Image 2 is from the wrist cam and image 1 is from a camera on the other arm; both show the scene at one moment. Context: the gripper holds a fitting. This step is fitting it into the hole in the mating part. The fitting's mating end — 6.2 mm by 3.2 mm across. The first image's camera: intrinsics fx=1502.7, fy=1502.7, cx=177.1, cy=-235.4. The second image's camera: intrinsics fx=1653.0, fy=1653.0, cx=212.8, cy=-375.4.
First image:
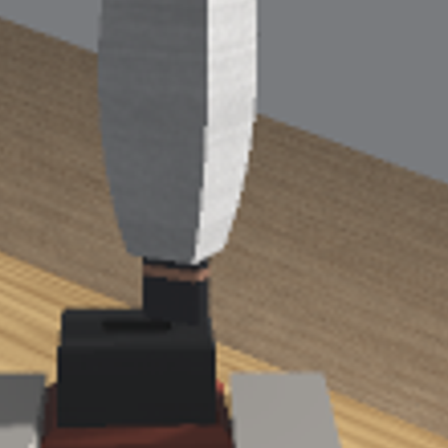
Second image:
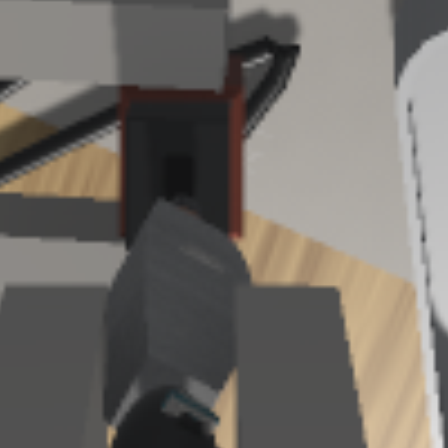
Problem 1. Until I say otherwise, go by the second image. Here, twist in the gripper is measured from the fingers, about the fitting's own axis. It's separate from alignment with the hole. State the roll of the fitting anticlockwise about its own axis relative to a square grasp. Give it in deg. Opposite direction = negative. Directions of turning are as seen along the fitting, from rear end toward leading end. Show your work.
Across its leading end, its midline runs from (164, 215) to (189, 228)
Square in the fingers, that would run from (163, 221) to (191, 221)
So it's rolled about 28° clockwise
So: -28

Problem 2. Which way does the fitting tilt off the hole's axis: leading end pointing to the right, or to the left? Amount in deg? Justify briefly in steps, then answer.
Leading end at (177, 221)
30 mm back along its center line: (169, 338)
If it were straight, that would be at (163, 333)
The difference has a component of 7.1 px to the right
At about 10.68 px/mm, that's 7.1 / 10.68 = 0.7 mm
Its rear end leans asin(0.7 / 30) = 1° that way, so its leading end points to the left
So: left, 1 degree

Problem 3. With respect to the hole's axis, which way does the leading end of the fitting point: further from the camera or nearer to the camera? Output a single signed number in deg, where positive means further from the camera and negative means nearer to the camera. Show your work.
If it were straight, the fitting would be seen about 19° from end-on
It's seen about 20° from end-on
Its rear end leans 20 - 19 = 1° further from the camera, so its leading end points nearer to the camera
So: -1

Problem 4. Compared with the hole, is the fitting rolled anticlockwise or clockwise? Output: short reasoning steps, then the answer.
Across its leading end, its midline runs from (164, 215) to (189, 228)
Matched to the hole, that would run from (163, 221) to (191, 221)
So it's rolled about 28° clockwise
So: clockwise

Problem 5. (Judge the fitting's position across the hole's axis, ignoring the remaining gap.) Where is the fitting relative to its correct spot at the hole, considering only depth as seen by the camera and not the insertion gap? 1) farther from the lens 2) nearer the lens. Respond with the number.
1

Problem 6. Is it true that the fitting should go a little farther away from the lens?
No
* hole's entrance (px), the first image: (136, 325)
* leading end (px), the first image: (175, 317)
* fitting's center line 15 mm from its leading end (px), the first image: (177, 162)
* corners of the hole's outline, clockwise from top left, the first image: (101, 319), (170, 318), (172, 331), (101, 332)
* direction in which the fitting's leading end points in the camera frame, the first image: [-0.01, 1.00, -0.06]
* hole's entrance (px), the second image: (178, 185)
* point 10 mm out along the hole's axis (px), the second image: (174, 216)
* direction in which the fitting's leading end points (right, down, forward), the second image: [0.00, 0.00, 1.00]
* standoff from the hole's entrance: 0.7 mm
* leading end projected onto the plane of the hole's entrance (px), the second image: (177, 219)
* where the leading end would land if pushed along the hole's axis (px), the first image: (175, 324)
